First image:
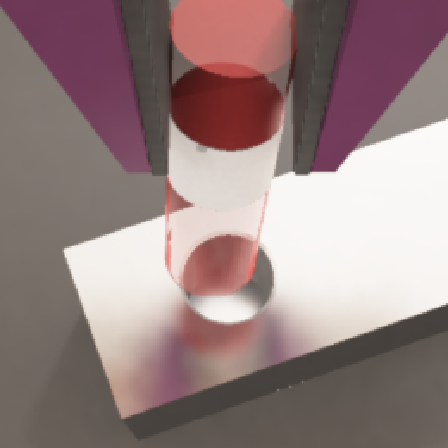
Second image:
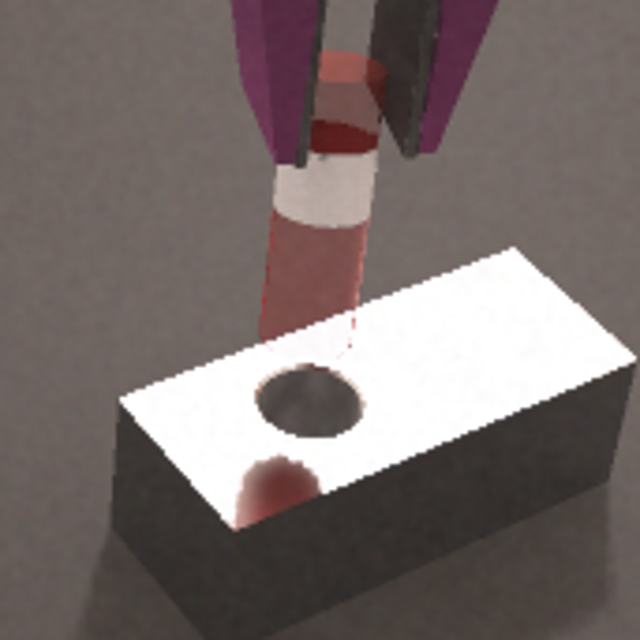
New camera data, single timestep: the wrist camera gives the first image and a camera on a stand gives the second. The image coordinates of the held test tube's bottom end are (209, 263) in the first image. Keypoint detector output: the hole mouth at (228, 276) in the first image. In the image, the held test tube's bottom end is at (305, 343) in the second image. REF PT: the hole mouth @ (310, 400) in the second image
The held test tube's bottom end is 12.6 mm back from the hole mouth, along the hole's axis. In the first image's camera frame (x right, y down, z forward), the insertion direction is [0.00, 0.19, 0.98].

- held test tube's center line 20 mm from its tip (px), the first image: (220, 163)
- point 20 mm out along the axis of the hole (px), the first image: (229, 224)
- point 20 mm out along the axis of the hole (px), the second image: (325, 285)
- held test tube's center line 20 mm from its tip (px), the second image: (322, 202)
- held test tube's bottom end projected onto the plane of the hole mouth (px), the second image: (295, 415)
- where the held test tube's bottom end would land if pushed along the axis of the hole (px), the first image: (211, 292)
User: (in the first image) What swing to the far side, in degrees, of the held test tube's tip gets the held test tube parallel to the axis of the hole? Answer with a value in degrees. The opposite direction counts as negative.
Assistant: +14
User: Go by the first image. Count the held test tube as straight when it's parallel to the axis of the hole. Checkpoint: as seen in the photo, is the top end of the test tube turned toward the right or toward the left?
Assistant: right
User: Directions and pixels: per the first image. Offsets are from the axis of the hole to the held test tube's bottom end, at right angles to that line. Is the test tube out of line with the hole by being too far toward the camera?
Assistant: Yes
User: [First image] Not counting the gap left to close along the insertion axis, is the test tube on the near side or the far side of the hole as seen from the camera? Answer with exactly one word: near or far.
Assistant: near
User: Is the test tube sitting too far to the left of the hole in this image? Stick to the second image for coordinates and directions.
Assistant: Yes
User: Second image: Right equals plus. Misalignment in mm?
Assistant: -1.6 mm
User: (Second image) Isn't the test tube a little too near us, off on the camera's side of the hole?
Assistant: Yes
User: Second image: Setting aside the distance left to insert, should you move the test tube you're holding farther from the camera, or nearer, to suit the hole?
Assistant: Farther
